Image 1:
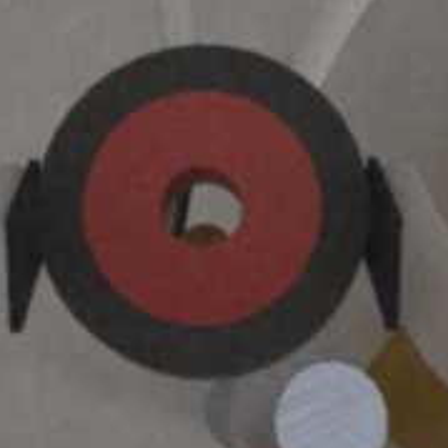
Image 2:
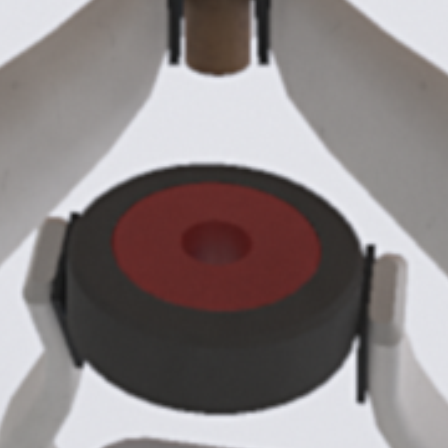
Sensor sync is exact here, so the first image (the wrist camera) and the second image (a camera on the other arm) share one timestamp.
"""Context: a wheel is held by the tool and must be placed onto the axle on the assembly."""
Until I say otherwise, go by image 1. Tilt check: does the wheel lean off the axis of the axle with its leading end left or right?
Right
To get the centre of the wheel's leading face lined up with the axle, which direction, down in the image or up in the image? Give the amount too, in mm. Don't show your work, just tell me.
Up, 0.3 mm
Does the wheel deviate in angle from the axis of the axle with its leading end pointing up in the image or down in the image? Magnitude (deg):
Up, 1 degree
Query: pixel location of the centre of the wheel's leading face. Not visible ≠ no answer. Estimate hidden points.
(205, 221)
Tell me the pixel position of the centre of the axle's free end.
(205, 252)
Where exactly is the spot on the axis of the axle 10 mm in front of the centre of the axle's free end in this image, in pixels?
(205, 238)
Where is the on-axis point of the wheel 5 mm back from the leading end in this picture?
(203, 213)
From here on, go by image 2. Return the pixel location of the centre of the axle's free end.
(217, 60)
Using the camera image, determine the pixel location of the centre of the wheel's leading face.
(216, 242)
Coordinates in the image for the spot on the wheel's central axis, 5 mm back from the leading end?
(214, 279)
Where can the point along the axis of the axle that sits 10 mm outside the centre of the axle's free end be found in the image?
(216, 143)
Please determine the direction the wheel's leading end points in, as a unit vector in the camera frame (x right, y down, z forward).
[0.05, -0.92, -0.40]
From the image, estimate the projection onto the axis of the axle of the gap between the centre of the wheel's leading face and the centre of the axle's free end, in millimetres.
22.8 mm
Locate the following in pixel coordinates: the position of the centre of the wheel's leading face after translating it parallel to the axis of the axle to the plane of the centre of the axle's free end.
(218, 58)
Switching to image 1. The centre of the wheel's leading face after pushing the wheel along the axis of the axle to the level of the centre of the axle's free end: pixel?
(205, 255)
